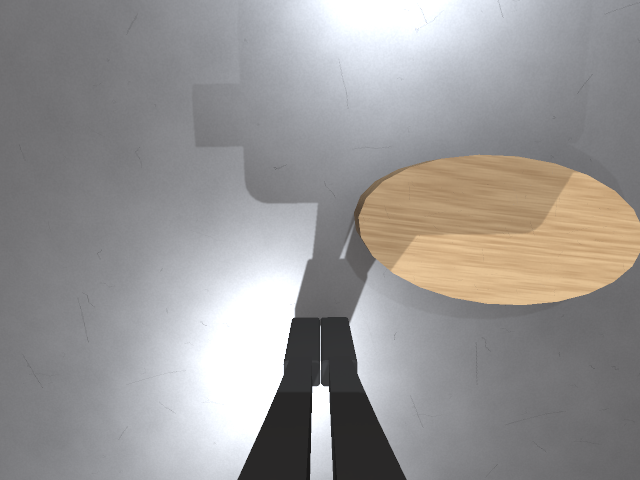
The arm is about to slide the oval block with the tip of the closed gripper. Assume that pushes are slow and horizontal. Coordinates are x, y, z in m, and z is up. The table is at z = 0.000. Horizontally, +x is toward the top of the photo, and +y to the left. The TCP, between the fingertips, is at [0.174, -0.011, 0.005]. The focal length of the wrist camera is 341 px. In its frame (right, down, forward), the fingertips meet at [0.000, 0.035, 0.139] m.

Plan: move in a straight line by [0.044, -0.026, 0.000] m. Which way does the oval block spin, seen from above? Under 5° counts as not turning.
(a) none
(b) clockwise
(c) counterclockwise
b

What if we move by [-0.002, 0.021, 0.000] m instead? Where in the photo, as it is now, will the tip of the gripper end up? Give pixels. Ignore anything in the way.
[267, 331]
